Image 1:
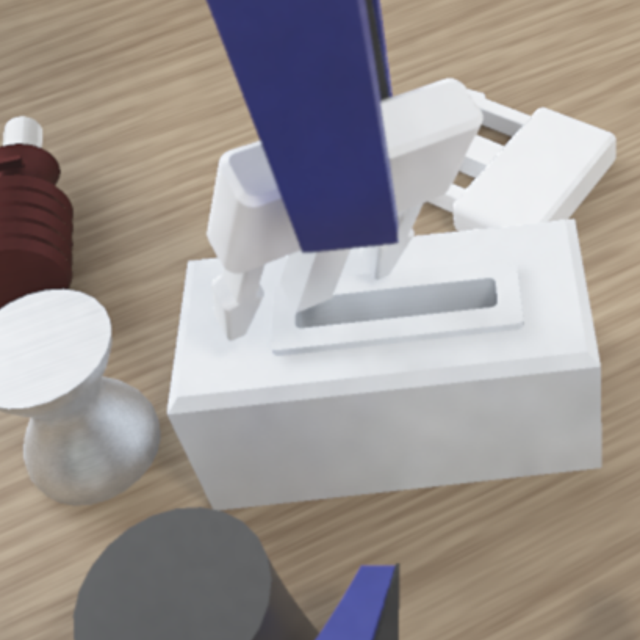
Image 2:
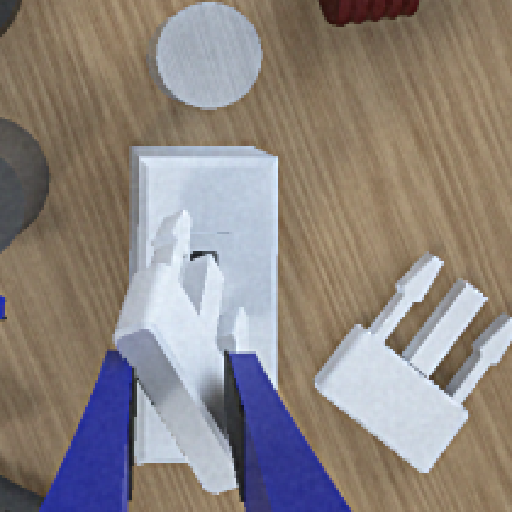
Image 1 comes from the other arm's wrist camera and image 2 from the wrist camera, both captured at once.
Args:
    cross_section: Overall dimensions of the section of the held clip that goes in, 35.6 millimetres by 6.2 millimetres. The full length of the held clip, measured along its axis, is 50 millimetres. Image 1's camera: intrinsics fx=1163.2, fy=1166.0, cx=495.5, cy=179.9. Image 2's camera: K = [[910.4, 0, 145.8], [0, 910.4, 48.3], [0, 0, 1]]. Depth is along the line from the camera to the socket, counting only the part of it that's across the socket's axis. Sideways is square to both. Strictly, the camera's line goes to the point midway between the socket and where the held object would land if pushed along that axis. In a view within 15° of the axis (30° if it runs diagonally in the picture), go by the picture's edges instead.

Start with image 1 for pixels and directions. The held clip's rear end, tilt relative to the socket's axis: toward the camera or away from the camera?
toward
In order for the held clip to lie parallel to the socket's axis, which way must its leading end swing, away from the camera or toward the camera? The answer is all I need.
toward
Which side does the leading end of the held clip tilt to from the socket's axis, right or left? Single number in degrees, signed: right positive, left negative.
-16
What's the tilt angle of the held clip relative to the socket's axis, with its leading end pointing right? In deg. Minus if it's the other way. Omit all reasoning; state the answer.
-16
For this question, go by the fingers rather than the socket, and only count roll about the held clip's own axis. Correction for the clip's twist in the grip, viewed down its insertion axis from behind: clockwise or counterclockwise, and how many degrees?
Clockwise 29°
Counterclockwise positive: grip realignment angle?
-29°
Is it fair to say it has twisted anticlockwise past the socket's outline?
Yes
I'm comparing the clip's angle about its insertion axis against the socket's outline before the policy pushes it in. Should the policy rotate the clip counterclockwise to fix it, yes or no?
No.
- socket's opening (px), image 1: (396, 302)
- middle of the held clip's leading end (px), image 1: (305, 292)
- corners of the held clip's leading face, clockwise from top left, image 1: (212, 311), (375, 245), (392, 273), (228, 342)
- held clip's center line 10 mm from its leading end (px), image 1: (314, 265)
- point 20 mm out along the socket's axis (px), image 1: (380, 227)
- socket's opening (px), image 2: (203, 325)
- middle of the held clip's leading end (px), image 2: (205, 268)
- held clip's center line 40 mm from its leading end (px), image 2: (186, 379)
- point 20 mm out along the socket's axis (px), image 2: (216, 351)
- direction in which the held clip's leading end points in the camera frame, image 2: [0.16, -0.31, 0.94]
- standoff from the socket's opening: 6.3 mm
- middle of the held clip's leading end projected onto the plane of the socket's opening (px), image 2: (202, 263)
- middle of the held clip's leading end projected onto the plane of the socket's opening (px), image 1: (312, 314)
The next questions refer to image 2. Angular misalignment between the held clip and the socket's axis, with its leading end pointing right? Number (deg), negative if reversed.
21
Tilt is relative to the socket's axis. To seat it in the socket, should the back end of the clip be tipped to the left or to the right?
right
